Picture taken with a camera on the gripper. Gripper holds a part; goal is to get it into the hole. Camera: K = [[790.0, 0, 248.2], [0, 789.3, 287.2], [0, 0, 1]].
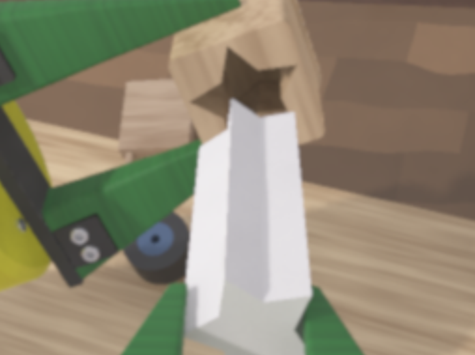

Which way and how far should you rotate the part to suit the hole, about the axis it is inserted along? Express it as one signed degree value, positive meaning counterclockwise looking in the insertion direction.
-2°
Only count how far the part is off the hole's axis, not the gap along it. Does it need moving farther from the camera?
Yes.
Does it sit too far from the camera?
No.
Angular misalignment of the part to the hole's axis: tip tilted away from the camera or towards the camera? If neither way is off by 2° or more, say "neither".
neither
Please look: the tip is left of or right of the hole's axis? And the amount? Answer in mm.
Right, 1.1 mm
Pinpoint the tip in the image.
(252, 143)
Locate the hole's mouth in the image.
(248, 100)
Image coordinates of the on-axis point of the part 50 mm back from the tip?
(253, 258)
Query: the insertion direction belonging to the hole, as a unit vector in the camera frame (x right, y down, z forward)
[0.00, -0.63, 0.78]
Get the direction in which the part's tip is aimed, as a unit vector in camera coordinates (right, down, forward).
[0.00, -0.63, 0.78]
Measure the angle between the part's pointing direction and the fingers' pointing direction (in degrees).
0°
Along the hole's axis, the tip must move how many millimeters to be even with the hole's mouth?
28.3 mm
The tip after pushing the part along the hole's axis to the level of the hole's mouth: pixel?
(252, 96)
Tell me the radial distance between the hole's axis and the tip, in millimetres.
1.7 mm
